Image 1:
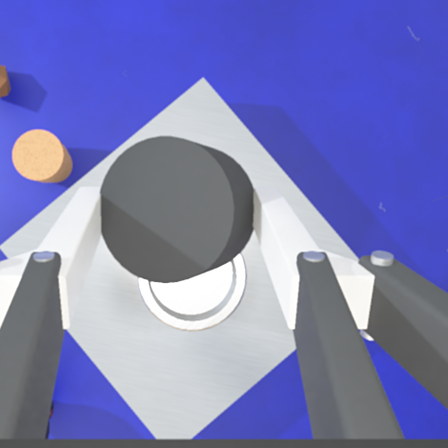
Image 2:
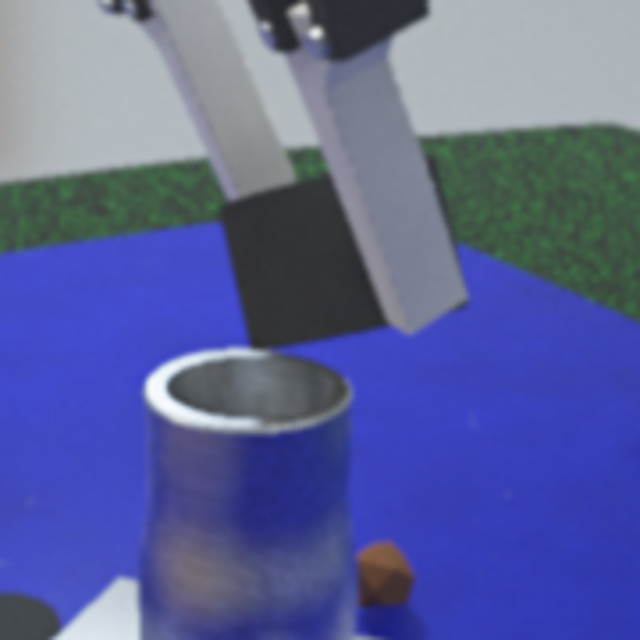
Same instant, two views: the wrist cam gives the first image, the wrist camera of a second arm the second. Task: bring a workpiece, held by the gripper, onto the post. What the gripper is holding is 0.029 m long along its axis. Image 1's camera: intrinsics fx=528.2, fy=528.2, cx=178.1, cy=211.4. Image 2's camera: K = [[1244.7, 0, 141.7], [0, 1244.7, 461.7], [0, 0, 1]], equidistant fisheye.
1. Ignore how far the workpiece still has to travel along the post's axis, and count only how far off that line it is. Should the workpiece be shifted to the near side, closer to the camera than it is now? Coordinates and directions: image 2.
Yes
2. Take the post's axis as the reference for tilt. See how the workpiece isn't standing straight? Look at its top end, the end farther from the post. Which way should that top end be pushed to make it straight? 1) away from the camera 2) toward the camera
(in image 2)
2
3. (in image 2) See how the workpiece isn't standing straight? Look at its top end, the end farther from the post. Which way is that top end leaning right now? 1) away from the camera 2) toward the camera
1
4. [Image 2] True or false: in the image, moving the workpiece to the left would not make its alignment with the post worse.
True
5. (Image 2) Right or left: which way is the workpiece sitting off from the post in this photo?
right
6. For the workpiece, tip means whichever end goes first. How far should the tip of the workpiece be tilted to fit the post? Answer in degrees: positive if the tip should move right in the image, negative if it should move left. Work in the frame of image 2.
-14°
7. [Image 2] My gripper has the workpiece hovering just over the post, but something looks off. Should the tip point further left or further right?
Further left.
